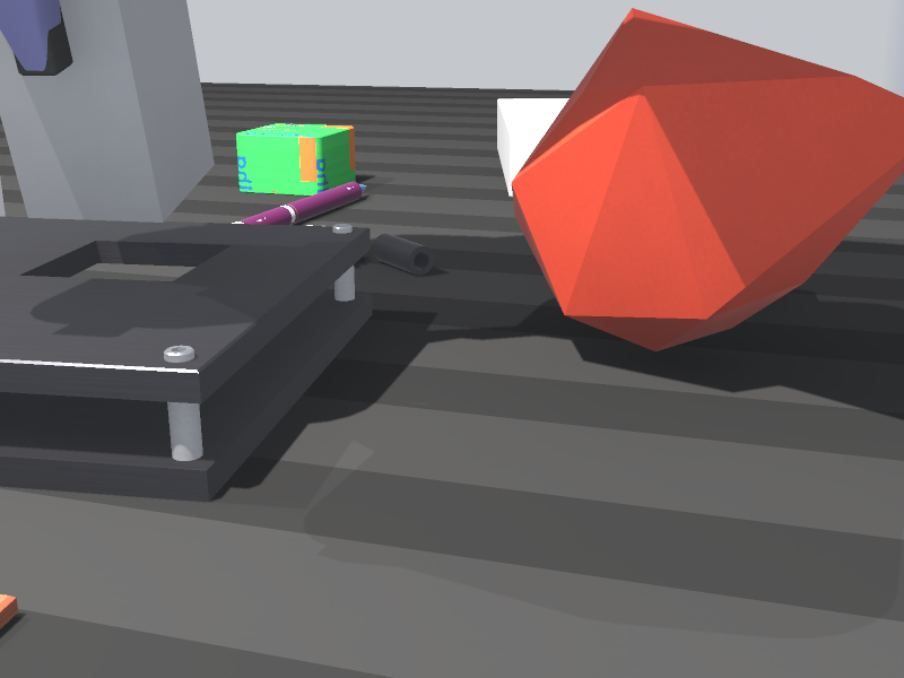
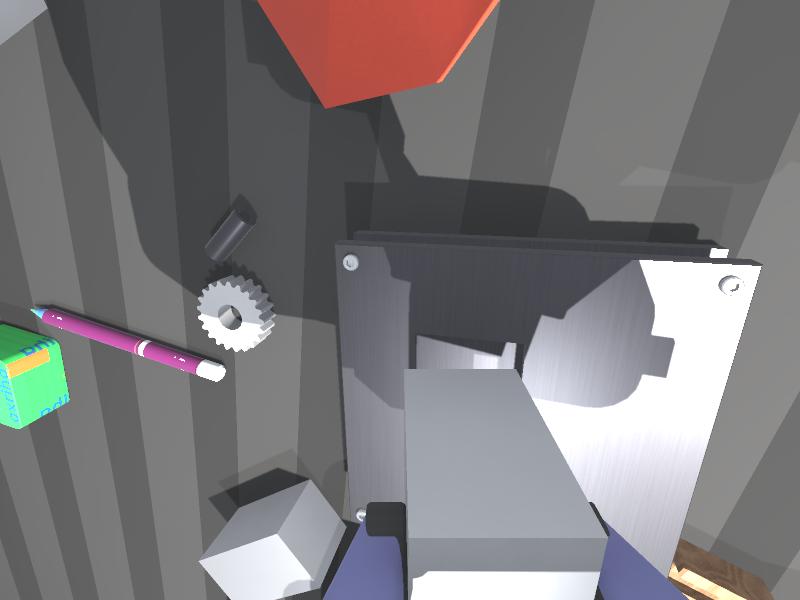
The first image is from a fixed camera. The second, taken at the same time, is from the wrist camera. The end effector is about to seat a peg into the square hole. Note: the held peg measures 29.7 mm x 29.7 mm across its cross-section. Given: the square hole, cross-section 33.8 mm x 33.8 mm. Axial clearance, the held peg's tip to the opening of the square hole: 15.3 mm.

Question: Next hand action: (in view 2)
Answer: Swing the peg's back end 14° to the left, pivoting on its leading end. Then slide it straight in.
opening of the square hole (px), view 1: (131, 259)
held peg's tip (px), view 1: (125, 190)
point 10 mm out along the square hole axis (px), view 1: (126, 214)
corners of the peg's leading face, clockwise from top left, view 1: (28, 217), (91, 161), (214, 164), (163, 222)
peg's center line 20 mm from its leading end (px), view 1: (105, 100)
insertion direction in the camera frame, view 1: [0.01, 0.95, 0.30]
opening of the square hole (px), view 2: (464, 387)
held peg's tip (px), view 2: (457, 416)
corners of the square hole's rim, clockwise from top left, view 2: (411, 332), (525, 344), (515, 440), (411, 424)
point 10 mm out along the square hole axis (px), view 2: (460, 405)
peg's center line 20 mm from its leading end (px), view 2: (469, 468)
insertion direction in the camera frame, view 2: [0.25, -0.33, 0.91]
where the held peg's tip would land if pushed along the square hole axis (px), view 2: (463, 387)
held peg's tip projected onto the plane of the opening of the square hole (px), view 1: (131, 259)
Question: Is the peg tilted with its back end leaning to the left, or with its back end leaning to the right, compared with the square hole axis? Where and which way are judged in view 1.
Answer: left
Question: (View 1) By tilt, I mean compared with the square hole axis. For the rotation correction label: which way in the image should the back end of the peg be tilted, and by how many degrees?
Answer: Right, 6°
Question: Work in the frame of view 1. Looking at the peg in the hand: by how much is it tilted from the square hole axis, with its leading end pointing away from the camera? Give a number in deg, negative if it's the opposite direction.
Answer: +13
